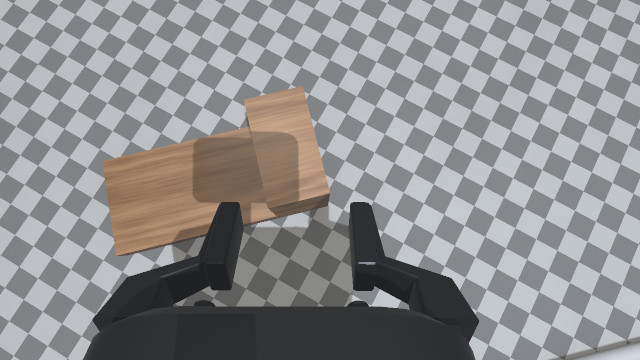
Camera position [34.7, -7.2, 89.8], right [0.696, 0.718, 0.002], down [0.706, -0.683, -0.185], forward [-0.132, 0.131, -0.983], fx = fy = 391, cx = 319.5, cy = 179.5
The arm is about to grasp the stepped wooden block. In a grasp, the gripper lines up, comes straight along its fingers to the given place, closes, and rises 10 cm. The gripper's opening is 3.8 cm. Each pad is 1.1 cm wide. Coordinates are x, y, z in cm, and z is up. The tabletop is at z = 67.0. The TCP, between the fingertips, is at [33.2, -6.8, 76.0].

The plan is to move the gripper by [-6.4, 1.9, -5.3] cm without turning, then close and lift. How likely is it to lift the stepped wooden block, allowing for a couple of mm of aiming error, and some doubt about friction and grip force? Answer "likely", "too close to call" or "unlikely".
unlikely
